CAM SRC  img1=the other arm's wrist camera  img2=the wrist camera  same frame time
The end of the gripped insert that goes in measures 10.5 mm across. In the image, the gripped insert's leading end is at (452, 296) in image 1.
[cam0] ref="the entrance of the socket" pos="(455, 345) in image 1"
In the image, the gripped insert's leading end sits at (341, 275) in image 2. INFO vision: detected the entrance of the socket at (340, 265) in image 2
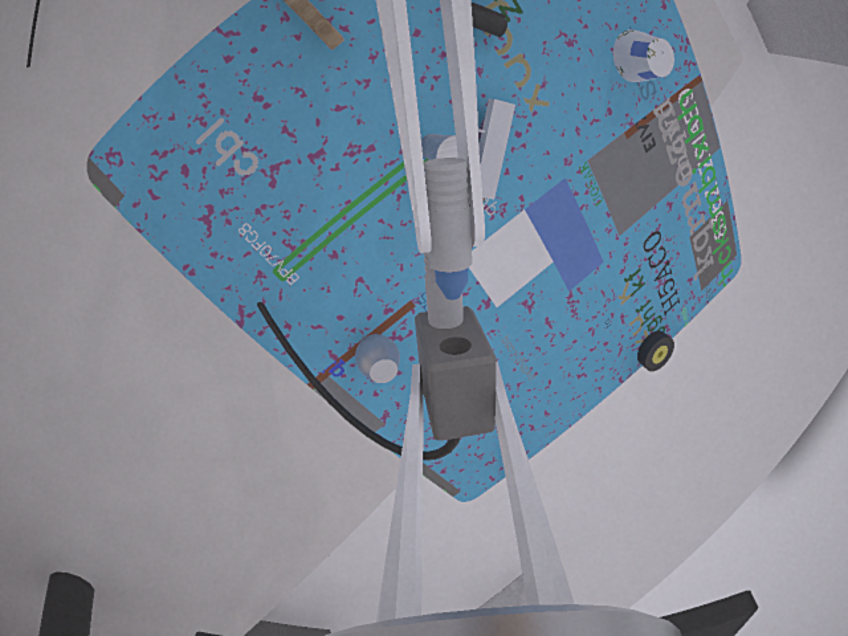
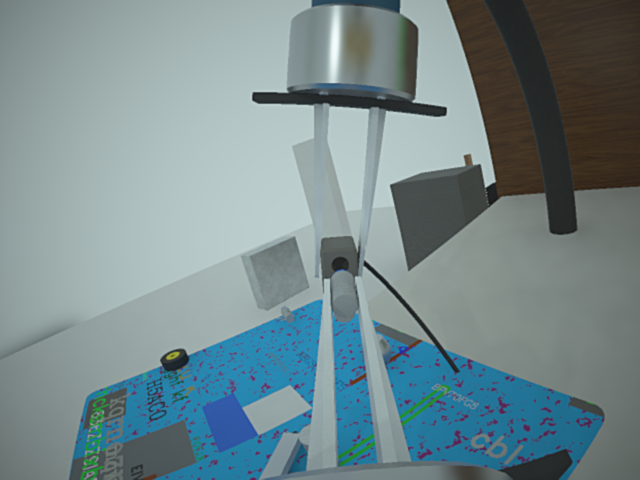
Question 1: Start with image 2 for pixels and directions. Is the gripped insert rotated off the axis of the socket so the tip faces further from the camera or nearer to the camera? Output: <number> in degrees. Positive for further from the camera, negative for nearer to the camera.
0
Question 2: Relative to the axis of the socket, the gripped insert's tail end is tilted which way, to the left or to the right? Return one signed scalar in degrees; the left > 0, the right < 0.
0
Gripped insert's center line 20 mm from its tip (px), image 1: (449, 238)
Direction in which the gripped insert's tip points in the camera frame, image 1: [0.08, 0.87, 0.49]
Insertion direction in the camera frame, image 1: [0.08, 0.87, 0.49]
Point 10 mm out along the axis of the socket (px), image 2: (341, 270)
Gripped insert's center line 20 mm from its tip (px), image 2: (343, 287)
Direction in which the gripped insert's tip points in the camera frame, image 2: [0.02, -0.23, 0.97]
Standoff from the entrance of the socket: 19.0 mm
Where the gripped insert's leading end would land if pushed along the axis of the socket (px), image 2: (340, 265)
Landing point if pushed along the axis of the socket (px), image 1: (455, 345)
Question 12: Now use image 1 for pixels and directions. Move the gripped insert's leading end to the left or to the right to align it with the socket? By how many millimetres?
0.0 mm
